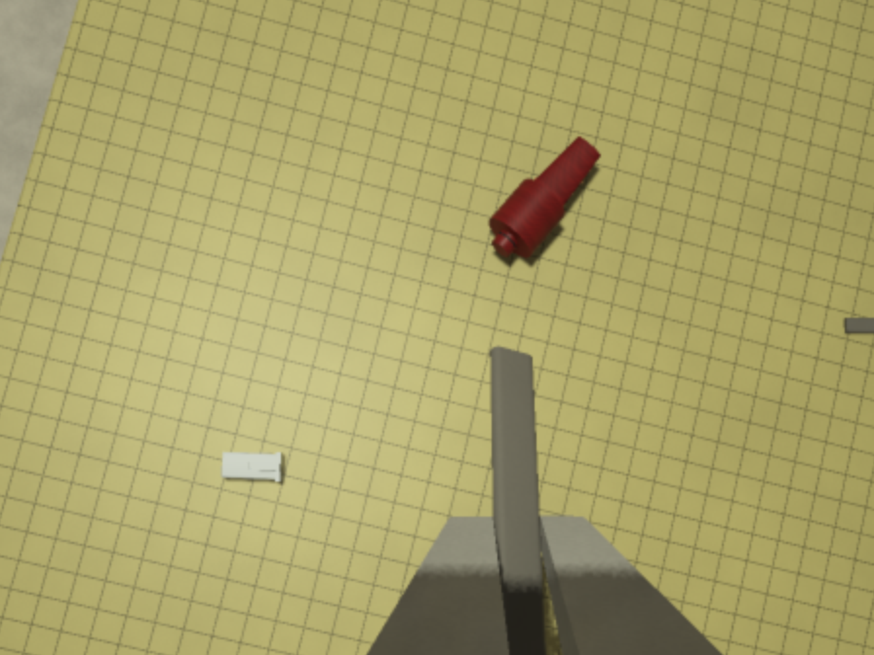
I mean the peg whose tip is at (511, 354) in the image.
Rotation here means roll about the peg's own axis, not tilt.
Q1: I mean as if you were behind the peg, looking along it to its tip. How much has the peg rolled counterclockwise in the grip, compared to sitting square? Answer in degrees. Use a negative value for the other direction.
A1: -24
